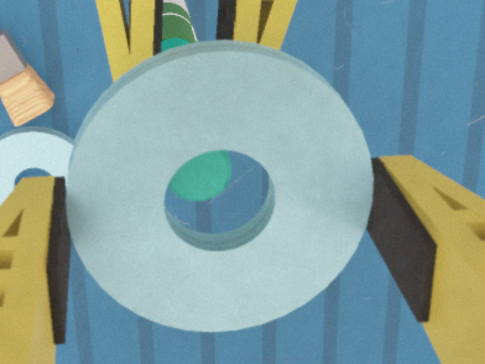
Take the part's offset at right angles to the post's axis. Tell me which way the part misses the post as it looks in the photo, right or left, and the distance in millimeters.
Right, 2 millimeters

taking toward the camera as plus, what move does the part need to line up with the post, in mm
+2 mm
